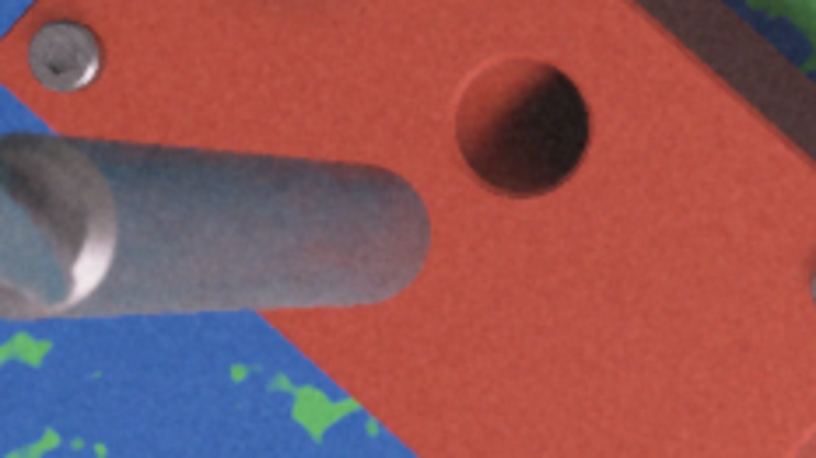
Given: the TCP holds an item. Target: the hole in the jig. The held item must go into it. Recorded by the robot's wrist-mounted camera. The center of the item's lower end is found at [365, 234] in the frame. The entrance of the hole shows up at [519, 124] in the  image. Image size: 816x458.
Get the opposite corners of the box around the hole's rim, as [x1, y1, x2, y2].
[452, 57, 586, 192]
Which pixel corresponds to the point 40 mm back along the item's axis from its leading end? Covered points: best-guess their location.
[72, 226]
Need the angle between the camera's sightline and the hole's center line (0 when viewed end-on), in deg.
20°
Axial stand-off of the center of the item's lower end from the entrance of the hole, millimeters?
29 mm
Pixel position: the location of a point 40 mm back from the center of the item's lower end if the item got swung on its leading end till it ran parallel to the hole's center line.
[49, 241]
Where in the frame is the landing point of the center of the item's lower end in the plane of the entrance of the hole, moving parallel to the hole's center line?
[519, 230]
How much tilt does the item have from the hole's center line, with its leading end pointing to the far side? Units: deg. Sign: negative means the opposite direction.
2
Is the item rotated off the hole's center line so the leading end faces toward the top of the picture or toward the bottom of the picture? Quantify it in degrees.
Down, 1°
